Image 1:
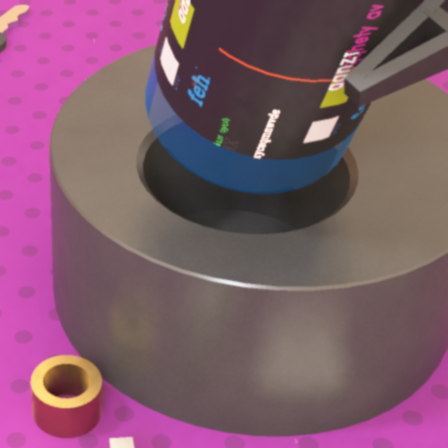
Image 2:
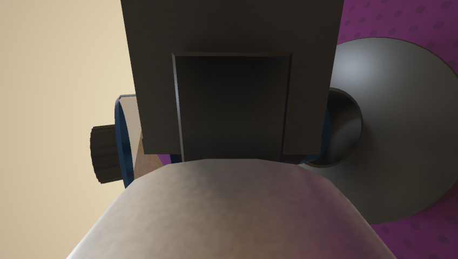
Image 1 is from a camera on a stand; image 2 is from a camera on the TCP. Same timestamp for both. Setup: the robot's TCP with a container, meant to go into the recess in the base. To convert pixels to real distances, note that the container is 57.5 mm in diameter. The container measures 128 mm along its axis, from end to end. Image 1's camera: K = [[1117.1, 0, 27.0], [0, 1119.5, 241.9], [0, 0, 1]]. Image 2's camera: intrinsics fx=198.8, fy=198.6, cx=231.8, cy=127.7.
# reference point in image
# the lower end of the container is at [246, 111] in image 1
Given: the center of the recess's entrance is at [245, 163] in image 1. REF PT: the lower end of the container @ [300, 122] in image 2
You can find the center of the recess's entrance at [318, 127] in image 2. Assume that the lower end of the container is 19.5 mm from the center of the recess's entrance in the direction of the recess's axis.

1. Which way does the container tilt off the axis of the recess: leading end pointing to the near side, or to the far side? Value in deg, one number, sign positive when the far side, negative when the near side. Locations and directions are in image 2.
-9
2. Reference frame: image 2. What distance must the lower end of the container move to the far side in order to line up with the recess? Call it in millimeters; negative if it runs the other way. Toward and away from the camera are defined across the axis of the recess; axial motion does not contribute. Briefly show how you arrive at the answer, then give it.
Image 2: leading end at [300, 122], recess at [318, 127]
Image 1: leading end at [246, 111], recess at [245, 163]
Let g be the gap along the axis, d the offset away from image 2's camera, and s the offset downward in image 2
s ≈ 0.0 mm
In image 2 it looks 12.8 mm out along the axis: 0.54 g + 0.84 d = 12.8
In image 1 it looks 14.5 mm out along the axis: 0.81 g - 0.49 d - 0.32 s = 14.5
Solving: g = 19.5 mm, d = 2.7 mm
=> -2.7
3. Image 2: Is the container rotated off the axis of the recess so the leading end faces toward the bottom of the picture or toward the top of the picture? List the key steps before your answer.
Leading end at [300, 122]
50 mm back along its center line: [239, 132]
If it were straight, that would be at [248, 111]
The difference has a component of 23.7 px toward the bottom of the picture
At about 1.6 px/mm, that's 23.7 / 1.6 = 14.8 mm
Its tail end leans asin(14.8 / 50) = 17° that way, so its leading end points toward the top of the picture
=> Up
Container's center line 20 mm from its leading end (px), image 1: [264, 63]
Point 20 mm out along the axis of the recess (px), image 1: [252, 105]
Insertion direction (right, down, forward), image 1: [0.03, 0.76, 0.65]
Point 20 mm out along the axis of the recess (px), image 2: [302, 123]
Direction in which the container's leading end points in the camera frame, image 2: [0.92, -0.14, 0.38]
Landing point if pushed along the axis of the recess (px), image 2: [315, 126]
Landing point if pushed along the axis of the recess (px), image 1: [240, 168]
